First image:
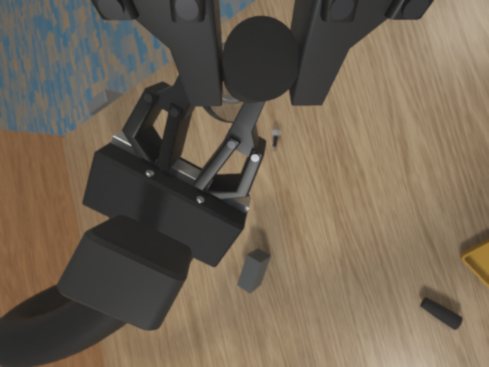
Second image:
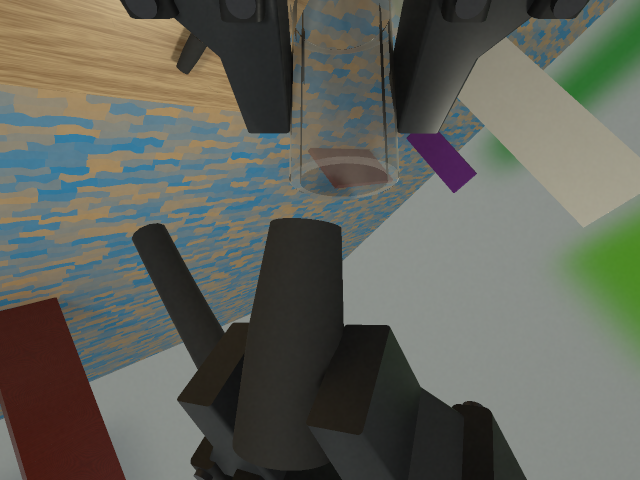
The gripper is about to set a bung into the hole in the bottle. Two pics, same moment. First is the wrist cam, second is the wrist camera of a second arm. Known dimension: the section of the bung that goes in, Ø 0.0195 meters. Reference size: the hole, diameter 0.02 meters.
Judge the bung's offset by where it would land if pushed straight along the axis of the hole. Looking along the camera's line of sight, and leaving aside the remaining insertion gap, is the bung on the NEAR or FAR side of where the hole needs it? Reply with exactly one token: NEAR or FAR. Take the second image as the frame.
NEAR

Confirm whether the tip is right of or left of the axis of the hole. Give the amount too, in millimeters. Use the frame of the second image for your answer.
left, 8.4 mm

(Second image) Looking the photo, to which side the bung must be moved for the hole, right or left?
Right

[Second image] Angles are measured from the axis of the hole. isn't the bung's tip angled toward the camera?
yes
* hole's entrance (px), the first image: [228, 71]
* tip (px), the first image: [243, 81]
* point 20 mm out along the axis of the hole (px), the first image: [226, 62]
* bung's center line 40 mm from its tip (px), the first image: [259, 62]
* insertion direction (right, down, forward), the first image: [-0.02, -0.25, 0.97]
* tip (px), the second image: [306, 226]
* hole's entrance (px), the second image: [343, 182]
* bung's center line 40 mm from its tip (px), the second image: [288, 424]
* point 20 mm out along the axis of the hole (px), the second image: [345, 270]
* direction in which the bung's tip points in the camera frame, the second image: [0.08, -0.98, 0.16]
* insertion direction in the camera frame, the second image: [0.00, -0.98, 0.21]
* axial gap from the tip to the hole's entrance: 10.8 mm
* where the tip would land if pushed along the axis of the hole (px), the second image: [306, 179]
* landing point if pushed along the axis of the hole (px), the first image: [243, 84]

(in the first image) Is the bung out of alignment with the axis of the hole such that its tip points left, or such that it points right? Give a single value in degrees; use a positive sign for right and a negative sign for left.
-5.5

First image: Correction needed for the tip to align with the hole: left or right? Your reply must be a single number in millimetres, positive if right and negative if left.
-6.5

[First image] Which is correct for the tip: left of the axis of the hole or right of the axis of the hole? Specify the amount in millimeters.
right, 6.5 mm
